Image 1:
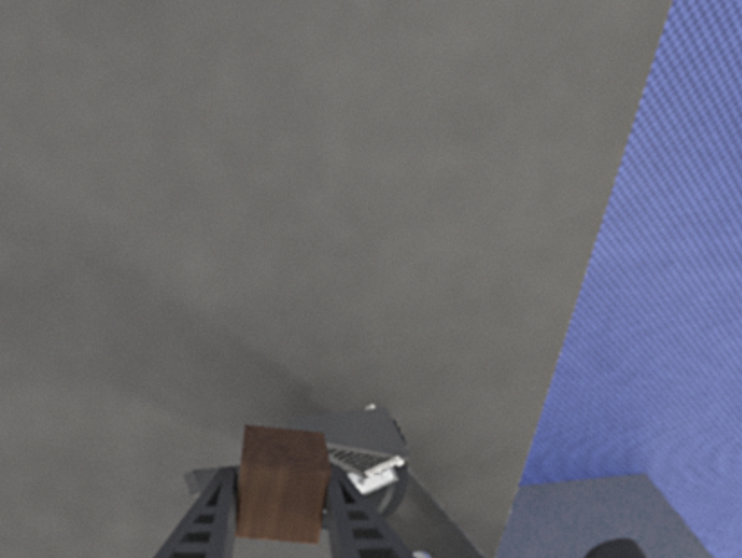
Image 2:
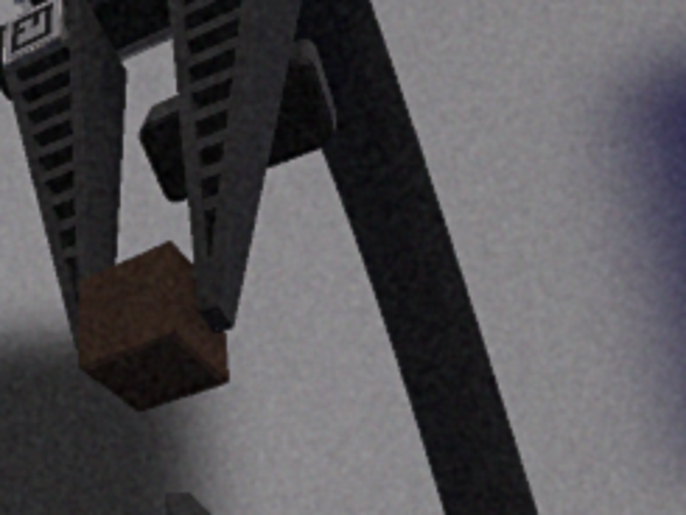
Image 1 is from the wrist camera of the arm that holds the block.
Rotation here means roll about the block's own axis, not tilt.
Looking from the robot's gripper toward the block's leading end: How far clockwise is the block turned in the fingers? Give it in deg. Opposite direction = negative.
+8
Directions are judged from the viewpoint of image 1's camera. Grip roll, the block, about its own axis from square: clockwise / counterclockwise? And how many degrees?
clockwise, 8°
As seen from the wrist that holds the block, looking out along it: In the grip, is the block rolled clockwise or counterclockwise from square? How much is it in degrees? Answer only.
clockwise, 8°
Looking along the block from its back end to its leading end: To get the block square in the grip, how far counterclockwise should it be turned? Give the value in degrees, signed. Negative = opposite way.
+8
